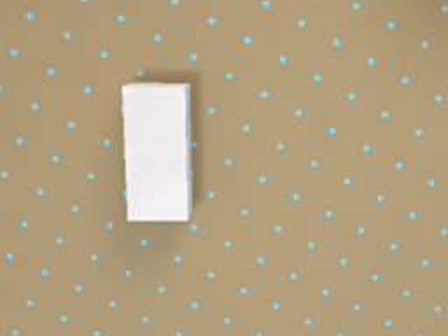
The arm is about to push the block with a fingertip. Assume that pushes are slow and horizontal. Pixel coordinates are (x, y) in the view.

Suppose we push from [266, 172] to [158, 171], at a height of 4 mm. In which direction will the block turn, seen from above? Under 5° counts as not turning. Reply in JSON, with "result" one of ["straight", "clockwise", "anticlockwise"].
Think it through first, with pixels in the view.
In the view, it goes mostly left.
The center of mass is at [159, 151].
The push's line passes below the center of mass.
Pushing left, below the center of mass, turns it clockwise.
Answer: {"result": "clockwise"}
